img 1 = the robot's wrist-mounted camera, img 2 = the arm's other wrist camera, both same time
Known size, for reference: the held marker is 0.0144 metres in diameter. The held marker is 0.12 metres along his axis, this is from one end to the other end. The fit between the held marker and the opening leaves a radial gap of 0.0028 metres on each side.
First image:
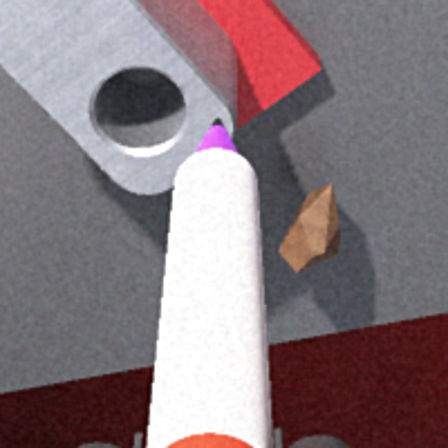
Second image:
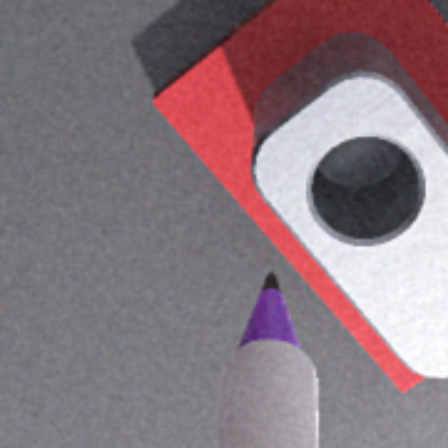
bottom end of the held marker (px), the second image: [271, 276]
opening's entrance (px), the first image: [139, 111]
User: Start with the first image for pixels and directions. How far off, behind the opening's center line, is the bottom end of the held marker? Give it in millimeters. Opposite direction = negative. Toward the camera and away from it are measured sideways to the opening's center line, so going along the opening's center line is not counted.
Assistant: -10.4
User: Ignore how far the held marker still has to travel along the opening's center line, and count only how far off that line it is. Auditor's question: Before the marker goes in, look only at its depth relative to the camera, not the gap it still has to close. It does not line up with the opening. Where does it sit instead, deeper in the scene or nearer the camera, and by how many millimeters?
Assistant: Nearer the camera, 10.4 mm
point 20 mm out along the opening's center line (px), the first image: [132, 158]
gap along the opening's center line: 20.4 mm
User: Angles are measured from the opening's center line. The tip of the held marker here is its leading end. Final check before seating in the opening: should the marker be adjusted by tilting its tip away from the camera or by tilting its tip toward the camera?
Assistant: It should be adjusted by tilting its tip 7° toward the camera.
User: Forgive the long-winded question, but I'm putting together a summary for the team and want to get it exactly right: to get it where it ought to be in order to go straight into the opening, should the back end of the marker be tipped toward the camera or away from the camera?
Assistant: Away
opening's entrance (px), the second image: [365, 190]
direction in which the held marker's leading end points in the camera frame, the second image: [-0.02, -0.49, 0.87]
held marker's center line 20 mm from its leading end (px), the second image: [269, 338]
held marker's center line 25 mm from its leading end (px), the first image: [216, 172]
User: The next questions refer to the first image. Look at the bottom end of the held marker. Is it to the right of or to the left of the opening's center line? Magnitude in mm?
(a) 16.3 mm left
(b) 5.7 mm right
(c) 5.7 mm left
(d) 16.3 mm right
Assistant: d
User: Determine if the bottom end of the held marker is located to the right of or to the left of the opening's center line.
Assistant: right
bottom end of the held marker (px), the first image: [217, 121]
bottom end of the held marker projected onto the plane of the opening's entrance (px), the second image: [272, 234]
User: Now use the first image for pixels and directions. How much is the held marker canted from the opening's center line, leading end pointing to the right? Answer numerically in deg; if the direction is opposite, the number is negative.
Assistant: 1
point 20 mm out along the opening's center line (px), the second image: [372, 227]
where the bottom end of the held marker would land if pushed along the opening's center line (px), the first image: [218, 75]
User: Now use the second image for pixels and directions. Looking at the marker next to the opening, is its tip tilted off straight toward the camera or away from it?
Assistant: Its tip is tilted off toward the camera.
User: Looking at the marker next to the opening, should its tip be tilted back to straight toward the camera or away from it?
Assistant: Its tip should be tilted back away from the camera.
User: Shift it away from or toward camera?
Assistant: Toward
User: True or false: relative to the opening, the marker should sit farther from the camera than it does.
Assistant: False
